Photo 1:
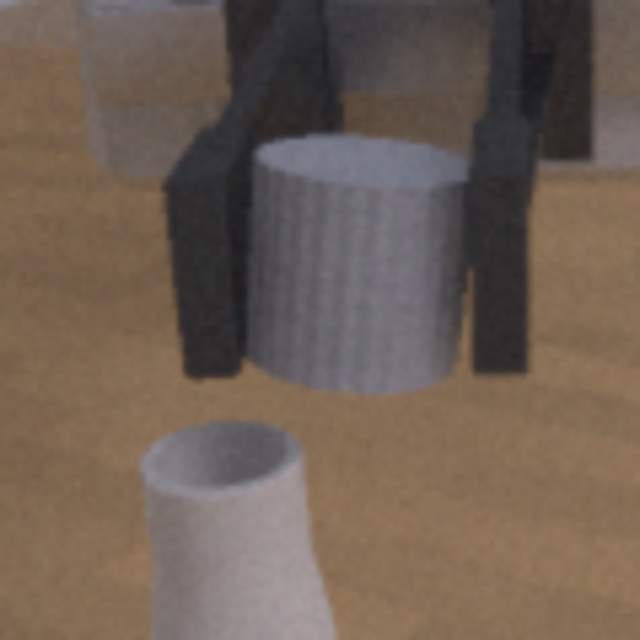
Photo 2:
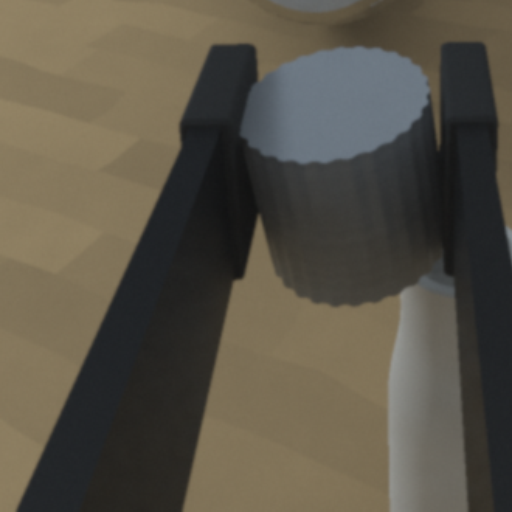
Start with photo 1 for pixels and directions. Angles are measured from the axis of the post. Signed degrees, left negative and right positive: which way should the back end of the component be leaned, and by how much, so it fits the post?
-7.7°
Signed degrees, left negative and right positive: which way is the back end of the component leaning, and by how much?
+7.7°
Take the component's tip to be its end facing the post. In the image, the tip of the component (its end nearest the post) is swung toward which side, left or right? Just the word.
left
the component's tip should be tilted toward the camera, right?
no
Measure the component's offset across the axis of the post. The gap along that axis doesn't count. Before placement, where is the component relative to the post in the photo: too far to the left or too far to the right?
It's too far to the right.
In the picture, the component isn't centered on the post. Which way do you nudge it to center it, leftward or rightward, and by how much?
Leftward, 16.4 mm
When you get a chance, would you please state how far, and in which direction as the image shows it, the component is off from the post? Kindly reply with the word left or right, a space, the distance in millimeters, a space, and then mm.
right 16.4 mm
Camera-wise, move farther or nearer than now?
Nearer
